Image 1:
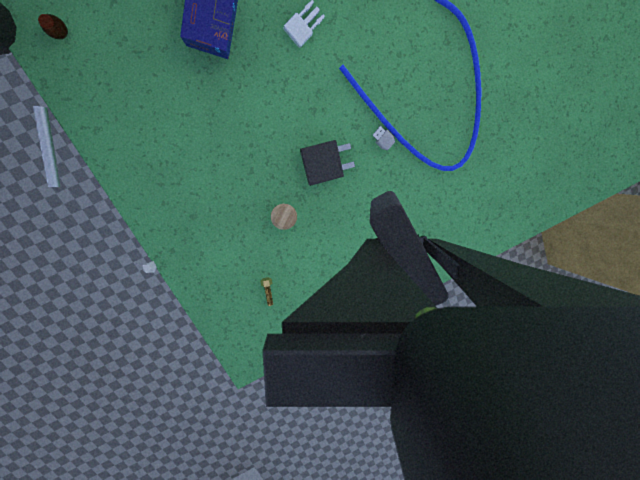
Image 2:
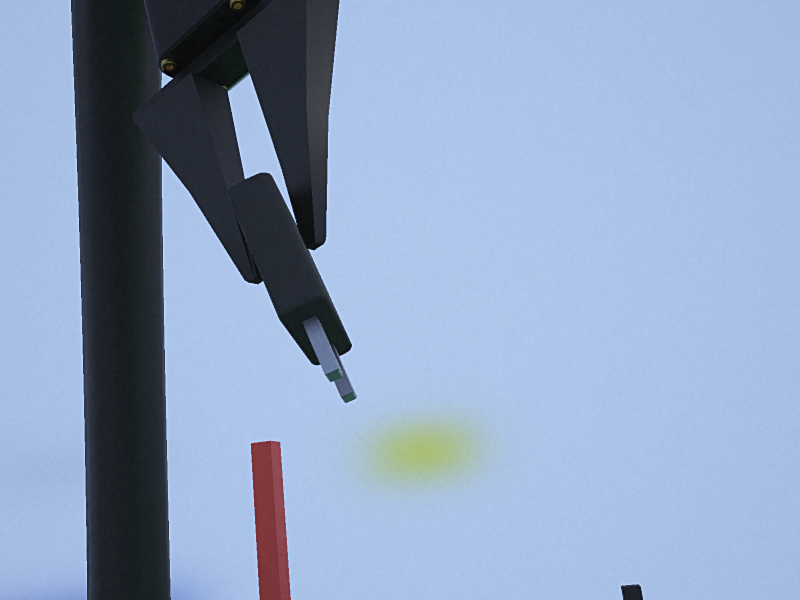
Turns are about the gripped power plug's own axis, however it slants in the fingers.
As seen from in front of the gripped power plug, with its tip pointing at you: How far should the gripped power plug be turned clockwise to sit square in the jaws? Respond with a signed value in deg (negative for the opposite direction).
-30

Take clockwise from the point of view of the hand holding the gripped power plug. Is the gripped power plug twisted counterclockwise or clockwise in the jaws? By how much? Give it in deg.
30 degrees counterclockwise

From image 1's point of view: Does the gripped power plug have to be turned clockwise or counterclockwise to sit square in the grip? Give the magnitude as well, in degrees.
30 degrees clockwise

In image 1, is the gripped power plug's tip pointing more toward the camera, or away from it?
Away
